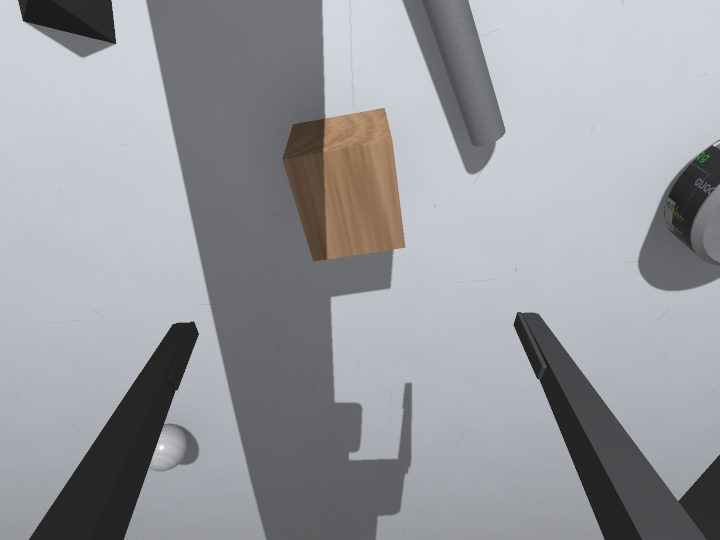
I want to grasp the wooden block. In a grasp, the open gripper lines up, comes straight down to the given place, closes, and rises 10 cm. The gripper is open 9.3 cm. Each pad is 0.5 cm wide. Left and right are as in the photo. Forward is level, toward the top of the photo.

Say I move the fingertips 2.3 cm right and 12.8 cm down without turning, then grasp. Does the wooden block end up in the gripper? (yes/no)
no
